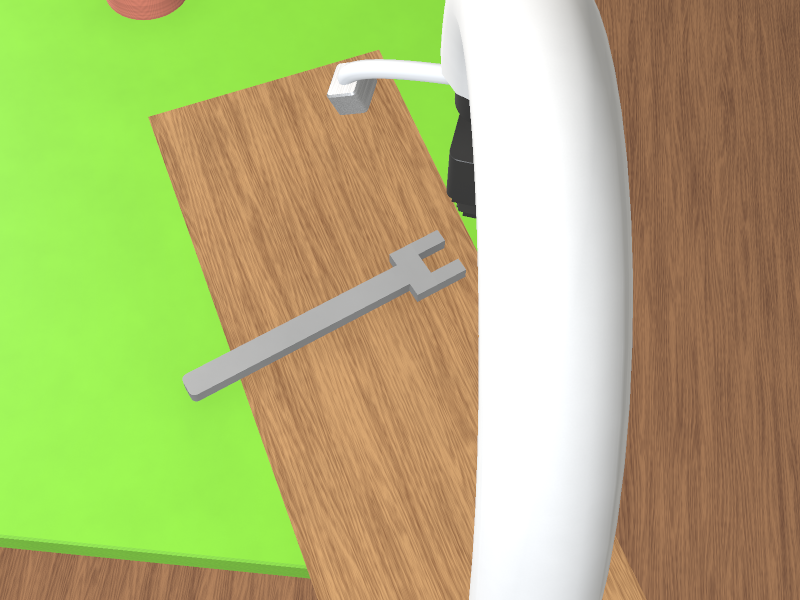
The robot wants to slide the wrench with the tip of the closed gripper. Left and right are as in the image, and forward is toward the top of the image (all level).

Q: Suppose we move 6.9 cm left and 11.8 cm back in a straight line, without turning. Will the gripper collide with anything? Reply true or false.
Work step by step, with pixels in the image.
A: Path of the gripper's tip: [474, 209] to [389, 337]
Height above the table: 2.4 cm to 2.4 cm
Nothing is in the way.
Answer: false
